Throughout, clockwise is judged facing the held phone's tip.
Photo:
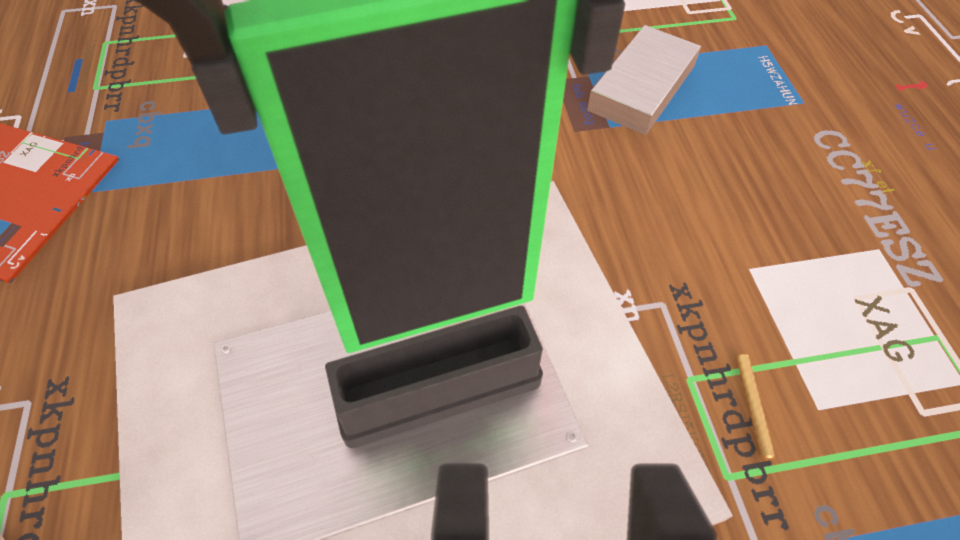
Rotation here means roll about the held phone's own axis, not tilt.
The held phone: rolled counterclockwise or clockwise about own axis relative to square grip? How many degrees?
4° clockwise
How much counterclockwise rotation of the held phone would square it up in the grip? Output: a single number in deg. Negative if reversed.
4
